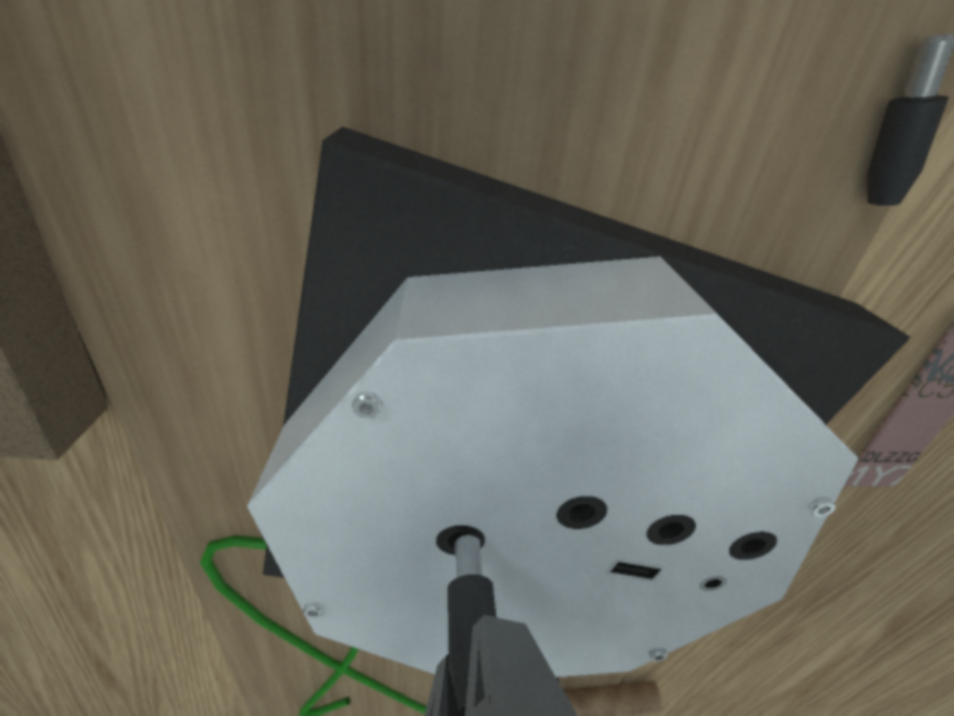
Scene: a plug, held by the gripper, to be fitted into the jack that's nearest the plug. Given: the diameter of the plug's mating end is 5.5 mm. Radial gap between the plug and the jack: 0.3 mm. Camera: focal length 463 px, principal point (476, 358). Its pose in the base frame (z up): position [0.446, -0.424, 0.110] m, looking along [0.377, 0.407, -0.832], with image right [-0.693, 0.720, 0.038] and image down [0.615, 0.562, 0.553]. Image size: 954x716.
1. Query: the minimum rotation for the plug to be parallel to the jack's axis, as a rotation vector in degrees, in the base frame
[1, 2, 0]

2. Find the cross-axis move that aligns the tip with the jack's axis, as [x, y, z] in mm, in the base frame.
[2.5, 0.3, 0.0]

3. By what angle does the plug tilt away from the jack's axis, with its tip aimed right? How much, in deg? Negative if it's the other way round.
-2

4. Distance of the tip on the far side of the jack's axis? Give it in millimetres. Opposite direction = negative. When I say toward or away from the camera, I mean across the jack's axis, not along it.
-2.0

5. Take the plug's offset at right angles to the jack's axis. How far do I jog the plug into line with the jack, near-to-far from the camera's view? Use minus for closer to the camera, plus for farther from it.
+2.0 mm

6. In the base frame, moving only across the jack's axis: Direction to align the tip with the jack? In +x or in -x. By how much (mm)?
+x, 2.5 mm

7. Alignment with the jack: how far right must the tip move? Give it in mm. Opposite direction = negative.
-1.5

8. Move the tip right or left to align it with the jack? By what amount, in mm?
Left, 1.5 mm
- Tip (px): (467, 540)
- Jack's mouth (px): (460, 540)
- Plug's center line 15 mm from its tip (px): (471, 607)
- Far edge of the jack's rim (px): (460, 548)
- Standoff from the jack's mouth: 1.4 mm
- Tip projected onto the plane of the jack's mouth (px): (467, 534)
